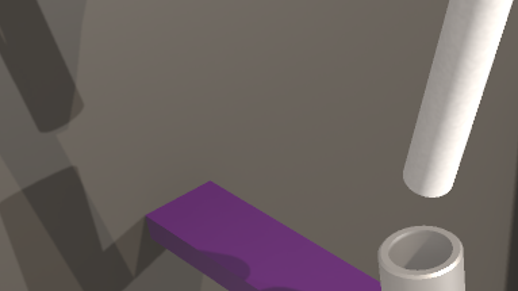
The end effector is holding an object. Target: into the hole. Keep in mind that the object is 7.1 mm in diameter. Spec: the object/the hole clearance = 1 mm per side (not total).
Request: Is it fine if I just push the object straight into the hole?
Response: Not yet. Tilt the object's back end 13.7 degrees left and 15.3 degrees away from the camera, pivoting on its leading end. Move the object 0.18 cm left and 0.57 cm towards the camera. Then push it straight in.
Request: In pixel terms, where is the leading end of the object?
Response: (428, 177)
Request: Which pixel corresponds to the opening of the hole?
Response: (420, 249)
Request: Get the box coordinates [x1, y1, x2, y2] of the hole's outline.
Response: [388, 230, 452, 270]
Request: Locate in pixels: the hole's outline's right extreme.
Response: (452, 247)
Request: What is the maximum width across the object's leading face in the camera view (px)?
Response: 51 px
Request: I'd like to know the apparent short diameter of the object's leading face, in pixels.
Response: 38 px
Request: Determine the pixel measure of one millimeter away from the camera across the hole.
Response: 4.4
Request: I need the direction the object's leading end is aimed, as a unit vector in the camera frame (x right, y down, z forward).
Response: [-0.27, 0.61, 0.75]
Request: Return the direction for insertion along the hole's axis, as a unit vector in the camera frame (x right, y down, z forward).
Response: [0.00, 0.79, 0.61]
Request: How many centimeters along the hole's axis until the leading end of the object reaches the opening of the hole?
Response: 0.81 cm
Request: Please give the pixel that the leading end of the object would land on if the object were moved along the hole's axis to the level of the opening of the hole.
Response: (431, 224)
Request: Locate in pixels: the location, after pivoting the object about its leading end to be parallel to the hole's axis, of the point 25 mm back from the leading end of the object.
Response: (415, 12)
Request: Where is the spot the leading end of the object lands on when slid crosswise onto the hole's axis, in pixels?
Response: (416, 202)
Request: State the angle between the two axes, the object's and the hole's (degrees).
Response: 20.4 degrees
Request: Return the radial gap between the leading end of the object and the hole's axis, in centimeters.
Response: 0.60 cm
